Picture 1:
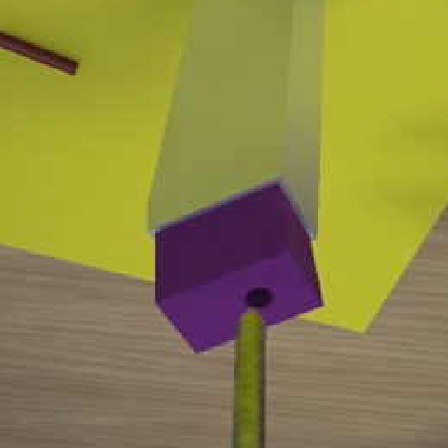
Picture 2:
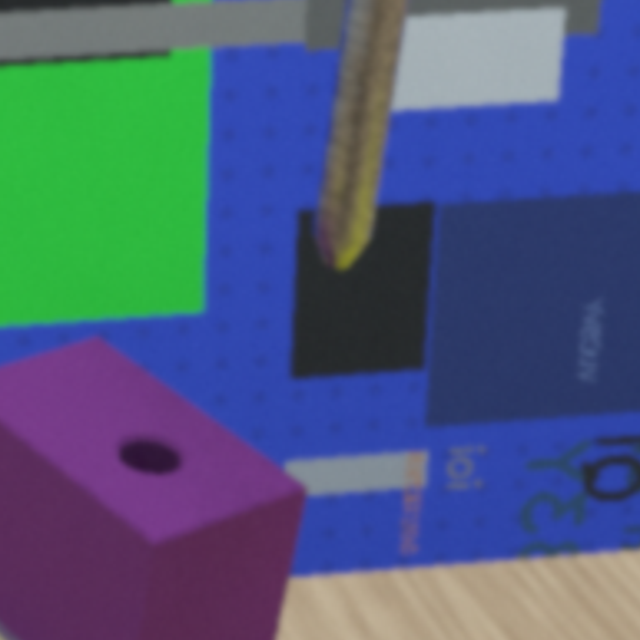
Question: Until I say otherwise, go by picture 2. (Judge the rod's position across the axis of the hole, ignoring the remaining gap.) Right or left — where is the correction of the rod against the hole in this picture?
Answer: Left
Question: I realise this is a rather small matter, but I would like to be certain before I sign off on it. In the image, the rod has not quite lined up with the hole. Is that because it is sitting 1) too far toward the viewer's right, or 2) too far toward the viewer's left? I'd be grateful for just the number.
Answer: 1
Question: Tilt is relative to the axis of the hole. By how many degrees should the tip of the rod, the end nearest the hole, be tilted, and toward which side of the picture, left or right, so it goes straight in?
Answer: 2° to the left
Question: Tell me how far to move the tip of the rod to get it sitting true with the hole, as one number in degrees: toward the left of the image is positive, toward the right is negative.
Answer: 2°
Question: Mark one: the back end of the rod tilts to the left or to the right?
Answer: left
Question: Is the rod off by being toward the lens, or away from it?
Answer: Away from the lens, 8.6 mm.
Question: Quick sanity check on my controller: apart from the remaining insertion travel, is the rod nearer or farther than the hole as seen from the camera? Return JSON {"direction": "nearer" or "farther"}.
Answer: {"direction": "farther"}
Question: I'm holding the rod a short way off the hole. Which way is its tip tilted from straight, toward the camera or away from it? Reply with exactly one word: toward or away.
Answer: toward
